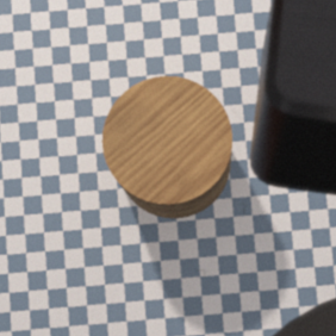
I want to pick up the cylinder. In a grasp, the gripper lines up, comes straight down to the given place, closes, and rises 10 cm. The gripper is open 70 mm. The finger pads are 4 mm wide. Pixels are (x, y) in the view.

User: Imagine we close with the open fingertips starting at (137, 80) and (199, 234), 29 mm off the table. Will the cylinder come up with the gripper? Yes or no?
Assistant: Yes
